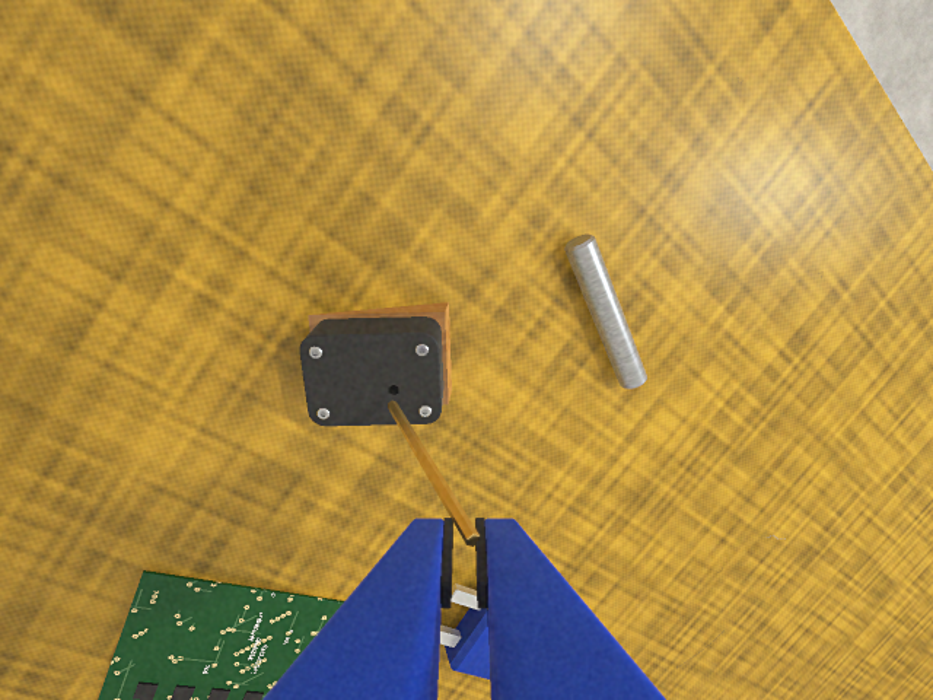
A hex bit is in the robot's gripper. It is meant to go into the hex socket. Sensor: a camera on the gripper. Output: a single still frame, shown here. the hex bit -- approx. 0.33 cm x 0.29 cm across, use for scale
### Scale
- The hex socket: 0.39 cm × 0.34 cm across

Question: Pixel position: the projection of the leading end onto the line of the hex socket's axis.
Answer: (391, 398)
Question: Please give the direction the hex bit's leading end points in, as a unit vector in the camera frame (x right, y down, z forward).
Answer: [-0.36, -0.33, 0.87]
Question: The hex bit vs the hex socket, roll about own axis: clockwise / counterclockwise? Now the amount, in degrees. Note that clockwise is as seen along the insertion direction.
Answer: Hard to tell from this view: probably between 6.0 degrees clockwise and 31.0 degrees counterclockwise. A closer look or another angle would help.
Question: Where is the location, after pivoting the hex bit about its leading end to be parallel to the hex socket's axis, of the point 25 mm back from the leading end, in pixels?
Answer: (380, 443)
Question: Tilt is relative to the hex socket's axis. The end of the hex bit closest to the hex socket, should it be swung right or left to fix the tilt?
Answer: It should be swung right.
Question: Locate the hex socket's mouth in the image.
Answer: (393, 390)
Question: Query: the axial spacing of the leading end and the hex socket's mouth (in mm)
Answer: 6.5
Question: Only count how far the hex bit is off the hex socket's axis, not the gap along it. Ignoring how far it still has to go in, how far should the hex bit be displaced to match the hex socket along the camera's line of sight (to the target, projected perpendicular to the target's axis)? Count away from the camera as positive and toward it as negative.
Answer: -2.1 mm
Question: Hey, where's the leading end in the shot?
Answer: (392, 404)
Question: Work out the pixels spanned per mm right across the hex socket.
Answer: 3.1
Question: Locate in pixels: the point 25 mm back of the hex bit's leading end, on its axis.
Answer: (414, 441)
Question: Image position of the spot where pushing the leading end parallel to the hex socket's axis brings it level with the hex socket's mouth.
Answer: (394, 396)
